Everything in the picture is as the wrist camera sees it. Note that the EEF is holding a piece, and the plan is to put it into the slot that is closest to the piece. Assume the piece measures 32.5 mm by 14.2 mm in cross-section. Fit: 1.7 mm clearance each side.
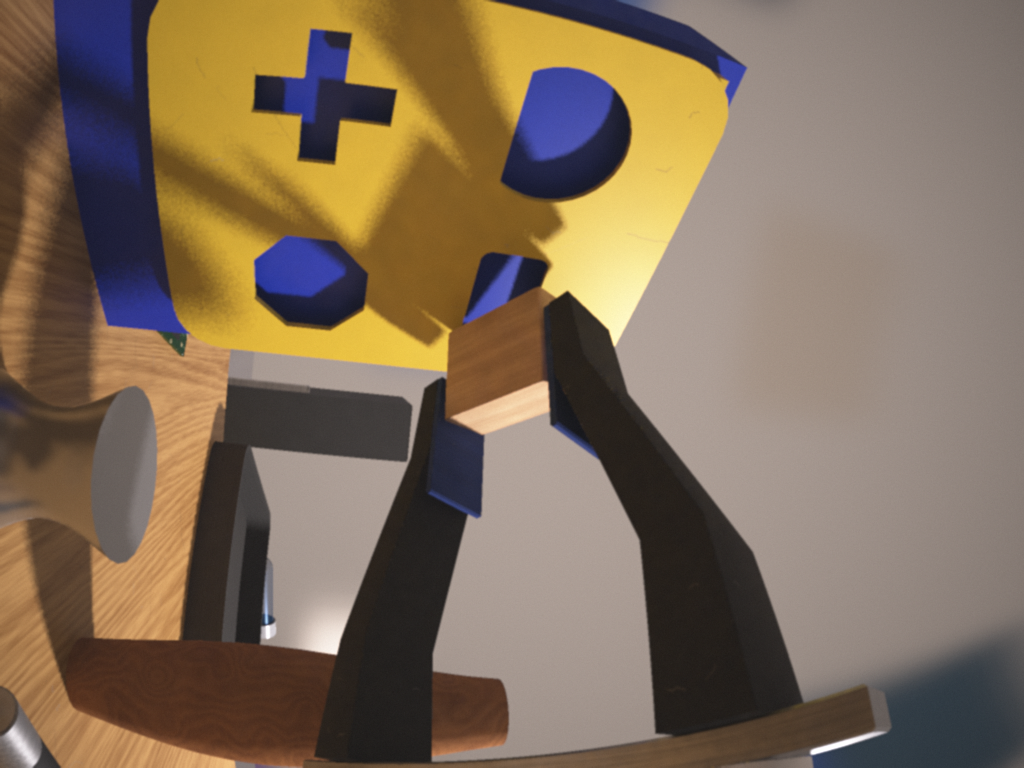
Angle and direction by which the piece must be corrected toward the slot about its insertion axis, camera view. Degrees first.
33° counterclockwise
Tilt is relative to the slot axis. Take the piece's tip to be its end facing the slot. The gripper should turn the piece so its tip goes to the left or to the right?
So the tip goes to the left.
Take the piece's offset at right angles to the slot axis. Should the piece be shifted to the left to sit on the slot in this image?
Yes
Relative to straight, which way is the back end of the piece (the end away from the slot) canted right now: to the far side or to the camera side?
Far side
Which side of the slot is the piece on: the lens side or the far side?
the far side
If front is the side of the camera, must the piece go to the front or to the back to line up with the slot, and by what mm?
To the front, 0.6 mm.
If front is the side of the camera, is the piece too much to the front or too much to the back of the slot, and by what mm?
Too much to the back, 0.6 mm.
